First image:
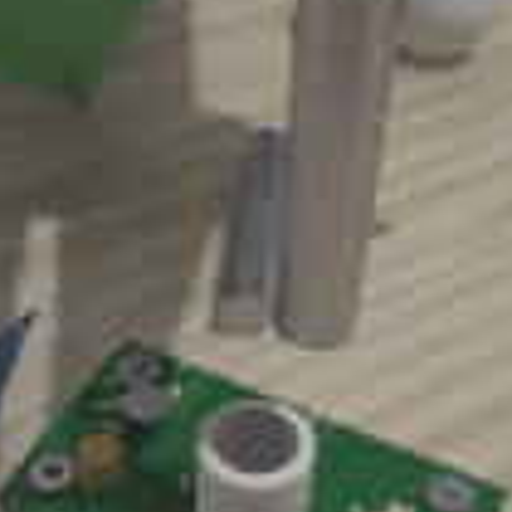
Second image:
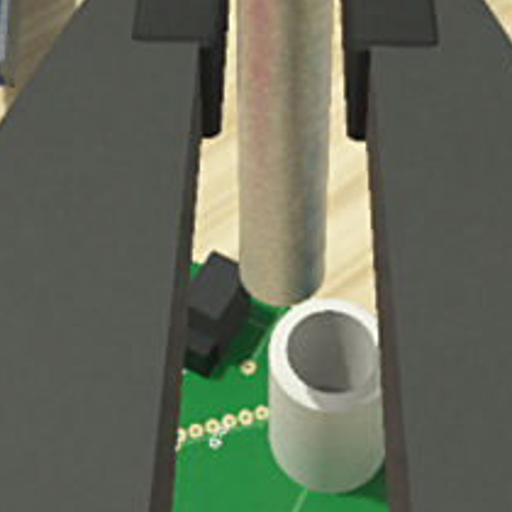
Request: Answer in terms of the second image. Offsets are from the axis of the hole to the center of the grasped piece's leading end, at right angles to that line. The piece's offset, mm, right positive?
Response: -5 mm
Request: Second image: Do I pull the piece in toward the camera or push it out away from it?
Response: Push it out away from the camera, 3 mm.
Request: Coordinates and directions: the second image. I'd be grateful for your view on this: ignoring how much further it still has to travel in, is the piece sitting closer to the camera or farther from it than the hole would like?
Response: closer
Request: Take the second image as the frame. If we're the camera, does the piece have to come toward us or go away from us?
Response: away from us
